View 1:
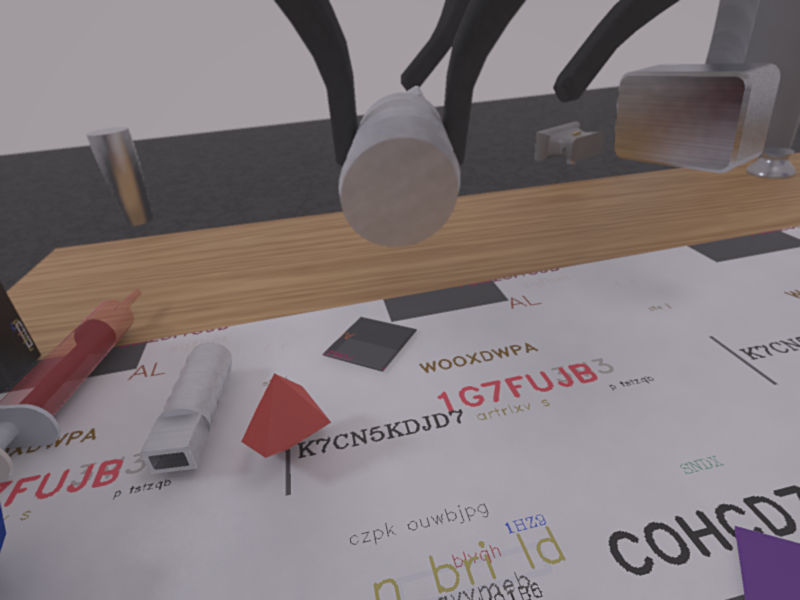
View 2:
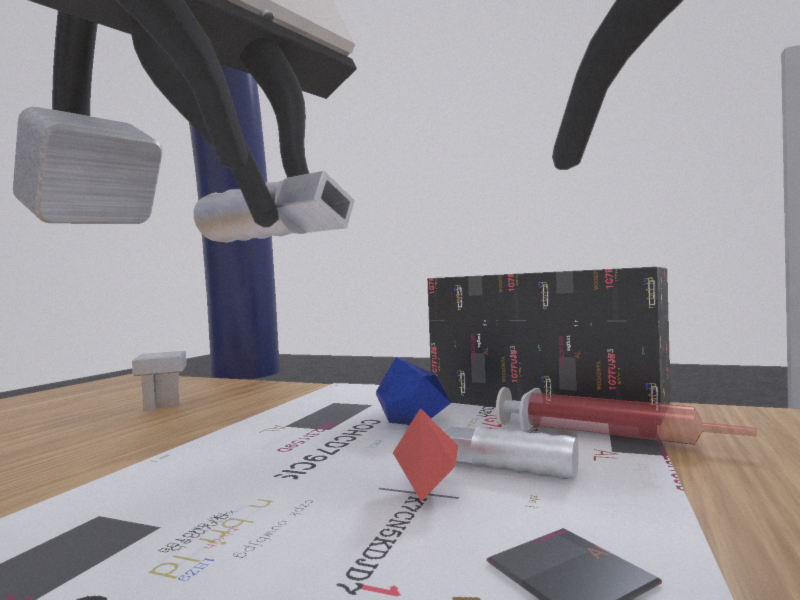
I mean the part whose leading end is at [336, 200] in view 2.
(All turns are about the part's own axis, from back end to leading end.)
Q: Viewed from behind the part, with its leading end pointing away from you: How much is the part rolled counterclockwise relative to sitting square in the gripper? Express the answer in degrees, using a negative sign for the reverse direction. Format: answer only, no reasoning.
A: 30
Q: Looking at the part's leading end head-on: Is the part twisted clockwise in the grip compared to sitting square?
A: yes
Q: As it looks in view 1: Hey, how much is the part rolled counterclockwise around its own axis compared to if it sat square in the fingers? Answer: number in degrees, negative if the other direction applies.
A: 30
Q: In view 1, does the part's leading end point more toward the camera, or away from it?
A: away
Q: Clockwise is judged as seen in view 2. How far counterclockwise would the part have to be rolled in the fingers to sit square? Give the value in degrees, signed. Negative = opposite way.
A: 30
